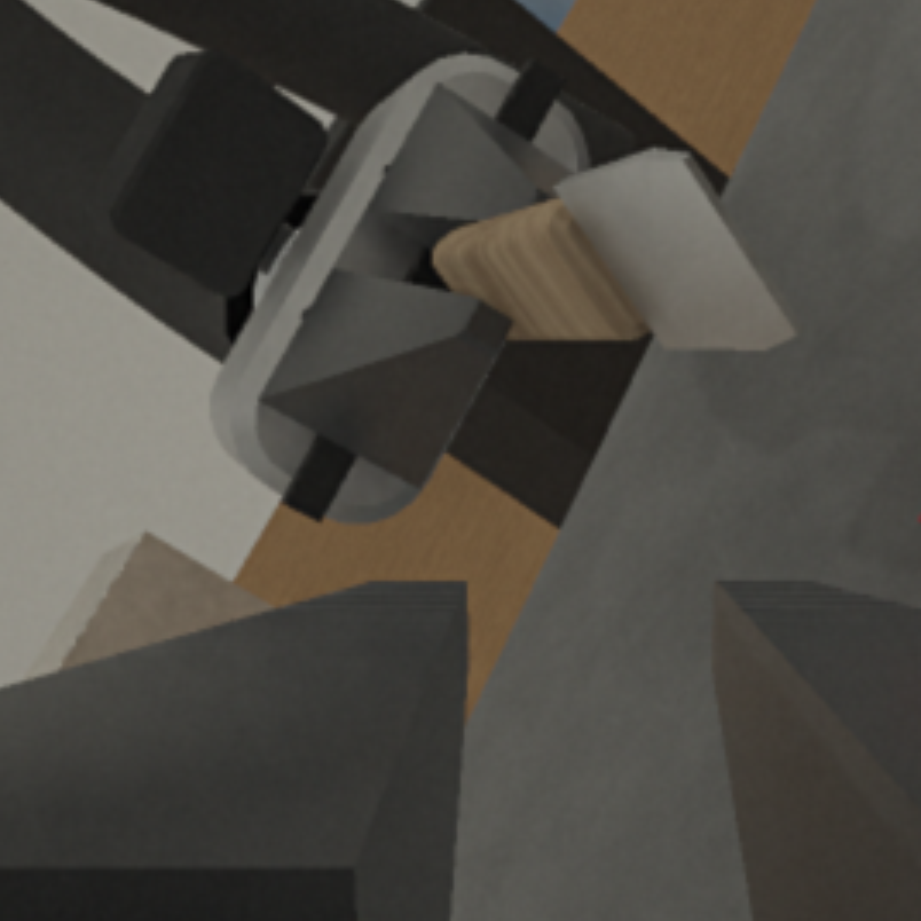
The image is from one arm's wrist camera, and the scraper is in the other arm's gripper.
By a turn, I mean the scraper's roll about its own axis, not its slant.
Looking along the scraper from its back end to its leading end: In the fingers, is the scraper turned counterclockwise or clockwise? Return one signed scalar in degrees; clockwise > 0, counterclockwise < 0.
-23
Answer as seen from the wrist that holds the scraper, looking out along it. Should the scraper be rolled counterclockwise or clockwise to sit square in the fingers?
clockwise
